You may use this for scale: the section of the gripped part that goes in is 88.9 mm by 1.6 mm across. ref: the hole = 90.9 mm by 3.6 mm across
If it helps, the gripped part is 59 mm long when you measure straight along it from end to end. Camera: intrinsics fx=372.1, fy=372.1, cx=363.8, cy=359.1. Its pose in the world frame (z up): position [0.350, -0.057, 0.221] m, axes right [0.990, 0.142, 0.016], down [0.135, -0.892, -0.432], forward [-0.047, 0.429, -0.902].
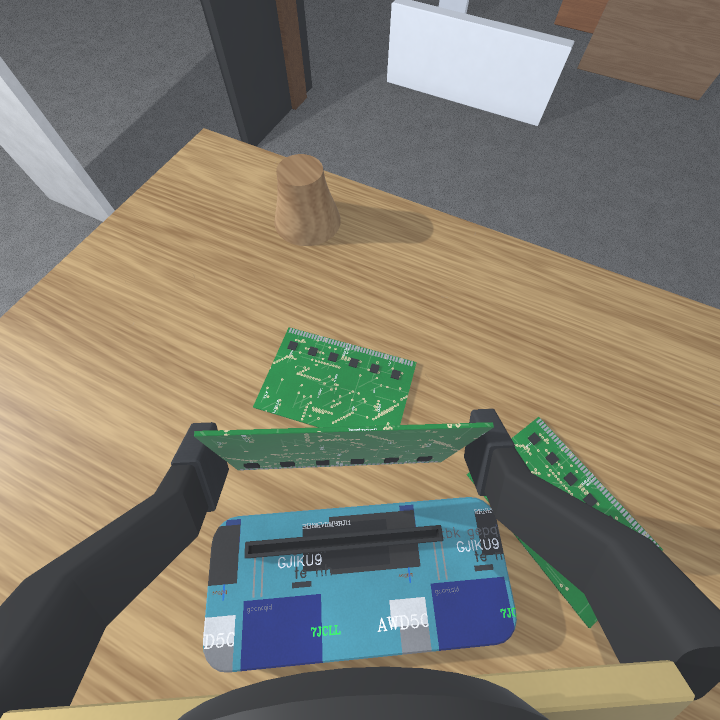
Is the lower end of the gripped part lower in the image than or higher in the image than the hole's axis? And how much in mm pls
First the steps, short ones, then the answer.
Leading end at x=342, y=464, hole at x=344, y=541
Gap along the axis ≈ 30.1 mm
Pushed straight in, it lands at x=344, y=474
Its miss has a component of 66.5 px toward the top of the picture
Scale that way ≈ 2.17 px/mm
Offset = 66.5 / 2.17 = 30.6 mm
Answer: Higher, 30.6 mm
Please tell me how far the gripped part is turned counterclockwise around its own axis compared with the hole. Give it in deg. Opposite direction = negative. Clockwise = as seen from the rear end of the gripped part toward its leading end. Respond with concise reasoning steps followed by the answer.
Across its leading end, its midline runs from x=243, y=468 to x=436, y=460
Matched to the hole, that would run from x=243, y=470 to x=435, y=458
So it's rolled about 1° clockwise
Answer: -1
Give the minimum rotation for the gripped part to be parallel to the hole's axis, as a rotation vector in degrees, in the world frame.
[1, -4, 0]
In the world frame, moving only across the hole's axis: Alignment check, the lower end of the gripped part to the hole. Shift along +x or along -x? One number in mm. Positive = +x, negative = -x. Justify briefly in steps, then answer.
Move right ≈ 0.8 mm, along [0.99, 0.14, 0.00]
Move toward the bottom of the picture ≈ 30.6 mm, along [0.14, -0.99, 0.00]
x: 0.8 × 0.99 + 30.6 × 0.14 = 5.1 mm
Answer: 5.1
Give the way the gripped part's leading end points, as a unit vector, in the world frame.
[-0.08, -0.01, -1.00]
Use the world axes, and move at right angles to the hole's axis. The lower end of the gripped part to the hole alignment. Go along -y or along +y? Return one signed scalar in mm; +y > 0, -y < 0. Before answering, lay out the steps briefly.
Move right ≈ 0.8 mm, along [0.99, 0.14, 0.00]
Move toward the bottom of the picture ≈ 30.6 mm, along [0.14, -0.99, 0.00]
y: 0.8 × 0.14 + 30.6 × -0.99 = -30.2 mm
Answer: -30.2
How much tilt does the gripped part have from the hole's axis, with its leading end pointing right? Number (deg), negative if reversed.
-4
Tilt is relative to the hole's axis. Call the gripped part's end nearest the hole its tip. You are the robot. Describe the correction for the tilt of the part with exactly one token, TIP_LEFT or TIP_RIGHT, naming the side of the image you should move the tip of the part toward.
TIP_RIGHT
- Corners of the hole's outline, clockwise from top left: x=249, y=545, x=437, y=529, x=438, y=537, x=248, y=554
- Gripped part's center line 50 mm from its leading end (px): x=348, y=436
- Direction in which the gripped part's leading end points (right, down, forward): [-0.09, 0.43, 0.90]
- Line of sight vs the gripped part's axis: 10°
